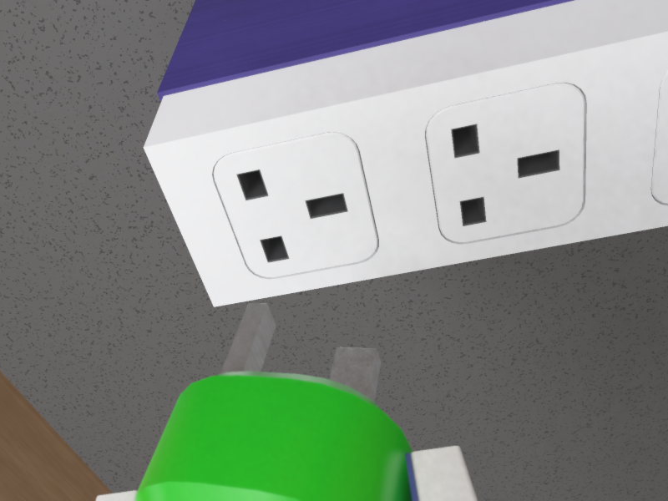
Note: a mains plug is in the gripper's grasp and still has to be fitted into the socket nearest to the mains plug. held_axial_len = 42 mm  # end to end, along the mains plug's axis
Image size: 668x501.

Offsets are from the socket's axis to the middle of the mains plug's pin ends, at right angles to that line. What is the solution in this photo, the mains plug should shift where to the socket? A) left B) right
A
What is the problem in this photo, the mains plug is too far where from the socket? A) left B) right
B
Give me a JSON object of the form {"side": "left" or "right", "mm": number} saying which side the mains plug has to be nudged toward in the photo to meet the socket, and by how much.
{"side": "left", "mm": 4.3}
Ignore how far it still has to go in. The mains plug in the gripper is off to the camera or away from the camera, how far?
To the camera, 1.0 mm.
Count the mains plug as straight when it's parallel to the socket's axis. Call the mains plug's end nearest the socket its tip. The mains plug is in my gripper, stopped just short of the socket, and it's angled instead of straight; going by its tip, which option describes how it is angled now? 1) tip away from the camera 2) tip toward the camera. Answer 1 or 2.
2
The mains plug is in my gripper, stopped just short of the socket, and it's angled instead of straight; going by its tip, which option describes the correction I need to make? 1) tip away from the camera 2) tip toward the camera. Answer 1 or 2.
1
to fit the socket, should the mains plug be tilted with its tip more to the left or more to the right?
left
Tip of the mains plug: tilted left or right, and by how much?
Right by 14.1°
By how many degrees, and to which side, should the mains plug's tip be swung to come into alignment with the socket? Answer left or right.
14.1 degrees, left
